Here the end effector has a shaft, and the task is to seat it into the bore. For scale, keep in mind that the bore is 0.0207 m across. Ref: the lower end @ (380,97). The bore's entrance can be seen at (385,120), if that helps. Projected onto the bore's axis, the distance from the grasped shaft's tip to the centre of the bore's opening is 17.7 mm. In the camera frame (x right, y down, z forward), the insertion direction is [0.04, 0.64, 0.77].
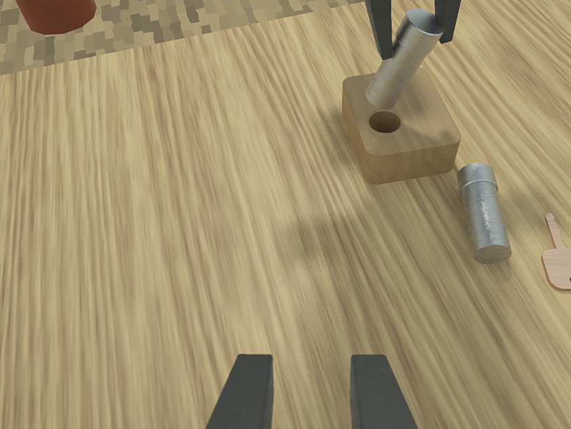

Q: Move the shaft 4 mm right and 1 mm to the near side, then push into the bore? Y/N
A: No. Tilt the shaft's tail end 20° left, pivoting on its lower end. Then make that move, and slide it straight in.

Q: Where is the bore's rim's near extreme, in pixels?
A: (383,131)

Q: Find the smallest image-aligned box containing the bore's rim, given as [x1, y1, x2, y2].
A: [369, 109, 400, 131]

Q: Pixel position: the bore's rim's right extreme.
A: (400,121)

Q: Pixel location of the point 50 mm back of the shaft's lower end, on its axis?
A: (417,34)

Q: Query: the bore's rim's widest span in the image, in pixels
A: 32 px

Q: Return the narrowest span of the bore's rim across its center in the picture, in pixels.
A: 22 px

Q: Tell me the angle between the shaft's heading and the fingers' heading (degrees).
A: 29°

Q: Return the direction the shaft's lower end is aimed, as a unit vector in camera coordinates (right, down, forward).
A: [-0.31, 0.59, 0.75]

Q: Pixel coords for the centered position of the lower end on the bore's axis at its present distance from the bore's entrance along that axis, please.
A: (387,99)

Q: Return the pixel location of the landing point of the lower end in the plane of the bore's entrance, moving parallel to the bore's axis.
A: (378,118)

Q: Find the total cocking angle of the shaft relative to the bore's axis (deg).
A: 20°
